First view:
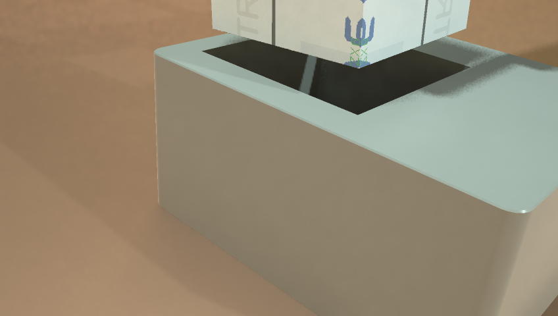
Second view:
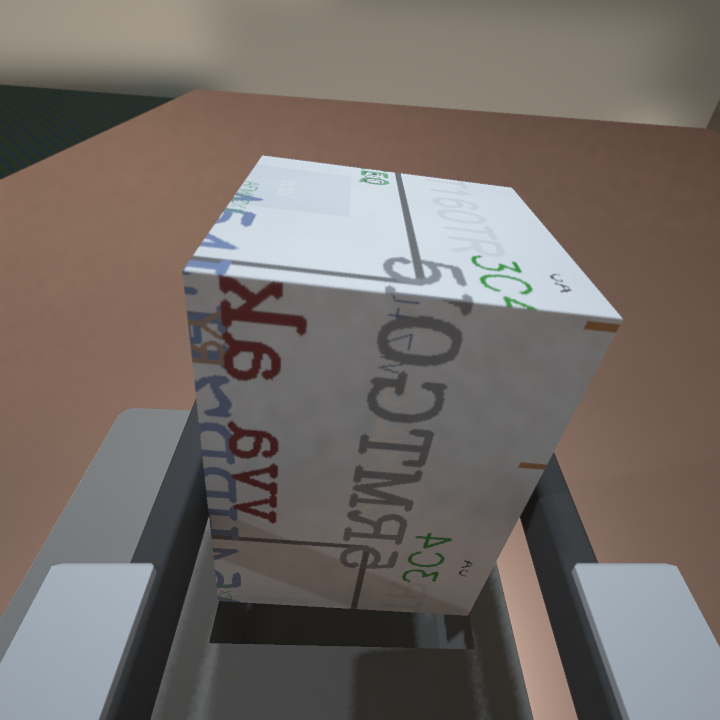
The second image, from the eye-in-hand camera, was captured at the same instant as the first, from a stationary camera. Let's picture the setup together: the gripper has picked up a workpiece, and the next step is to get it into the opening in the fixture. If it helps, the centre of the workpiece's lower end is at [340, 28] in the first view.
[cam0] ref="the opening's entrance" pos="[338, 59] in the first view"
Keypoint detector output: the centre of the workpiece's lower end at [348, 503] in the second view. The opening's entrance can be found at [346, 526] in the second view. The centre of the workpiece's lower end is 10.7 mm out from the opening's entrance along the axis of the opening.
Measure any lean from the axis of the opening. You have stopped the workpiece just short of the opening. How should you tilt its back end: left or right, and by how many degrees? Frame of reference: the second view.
Left, 4°
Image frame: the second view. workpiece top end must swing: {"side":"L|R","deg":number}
{"side":"L","deg":4}
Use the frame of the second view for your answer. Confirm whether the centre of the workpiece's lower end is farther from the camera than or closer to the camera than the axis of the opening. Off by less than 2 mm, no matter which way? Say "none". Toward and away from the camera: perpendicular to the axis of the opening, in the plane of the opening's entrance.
none
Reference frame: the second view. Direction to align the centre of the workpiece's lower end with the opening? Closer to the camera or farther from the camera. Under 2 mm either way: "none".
none
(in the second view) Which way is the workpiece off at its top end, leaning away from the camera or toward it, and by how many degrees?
Away from the camera, 2°
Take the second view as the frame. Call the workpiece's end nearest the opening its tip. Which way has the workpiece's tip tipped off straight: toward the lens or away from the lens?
Toward the lens, by 2°.
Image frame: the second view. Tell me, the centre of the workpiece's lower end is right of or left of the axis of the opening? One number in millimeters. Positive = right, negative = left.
0.0
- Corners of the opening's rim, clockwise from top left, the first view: [201, 51], [325, 22], [470, 67], [357, 115]
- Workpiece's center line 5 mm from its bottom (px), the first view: [340, 13]
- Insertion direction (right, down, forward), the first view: [-0.07, 0.88, 0.46]
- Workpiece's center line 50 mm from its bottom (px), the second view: [371, 366]
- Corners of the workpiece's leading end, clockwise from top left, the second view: [262, 421], [436, 436], [467, 615], [218, 601]
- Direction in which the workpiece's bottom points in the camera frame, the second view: [-0.12, 0.80, 0.58]
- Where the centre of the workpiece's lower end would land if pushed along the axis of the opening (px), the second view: [347, 524]
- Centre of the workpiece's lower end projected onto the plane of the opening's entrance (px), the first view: [336, 59]
